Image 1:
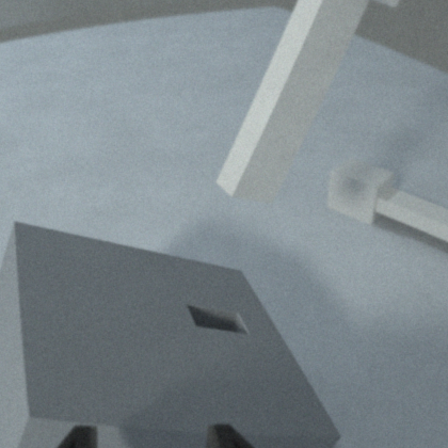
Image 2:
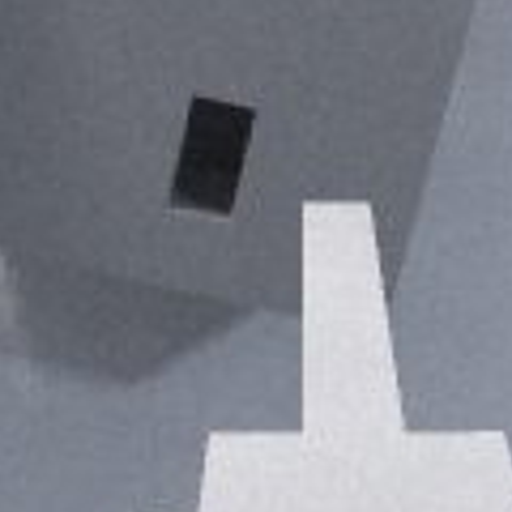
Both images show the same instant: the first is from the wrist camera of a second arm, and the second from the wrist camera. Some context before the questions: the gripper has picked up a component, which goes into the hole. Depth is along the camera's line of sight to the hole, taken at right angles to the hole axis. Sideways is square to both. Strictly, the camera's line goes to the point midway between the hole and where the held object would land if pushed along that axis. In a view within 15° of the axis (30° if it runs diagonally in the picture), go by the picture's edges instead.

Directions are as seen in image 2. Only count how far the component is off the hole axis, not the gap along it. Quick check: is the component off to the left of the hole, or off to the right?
It's off to the right.
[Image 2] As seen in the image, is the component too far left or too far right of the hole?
Too far right
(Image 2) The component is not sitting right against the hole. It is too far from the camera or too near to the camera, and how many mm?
Too far from the camera, by 3.1 mm.
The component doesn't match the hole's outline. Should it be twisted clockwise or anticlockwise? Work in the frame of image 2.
clockwise
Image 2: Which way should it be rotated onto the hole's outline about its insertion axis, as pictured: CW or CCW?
CW
